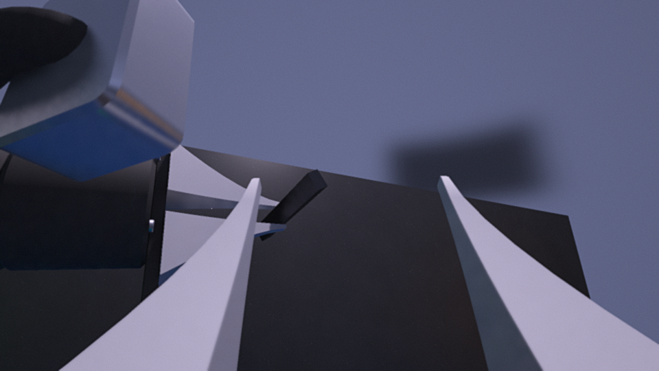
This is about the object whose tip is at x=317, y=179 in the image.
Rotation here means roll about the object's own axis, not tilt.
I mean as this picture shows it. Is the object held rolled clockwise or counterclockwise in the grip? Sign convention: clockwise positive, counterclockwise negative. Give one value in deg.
-28
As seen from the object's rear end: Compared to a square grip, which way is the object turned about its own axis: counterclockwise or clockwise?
clockwise
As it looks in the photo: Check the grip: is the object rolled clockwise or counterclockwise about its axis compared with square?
counterclockwise
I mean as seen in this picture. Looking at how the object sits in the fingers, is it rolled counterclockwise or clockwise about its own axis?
counterclockwise
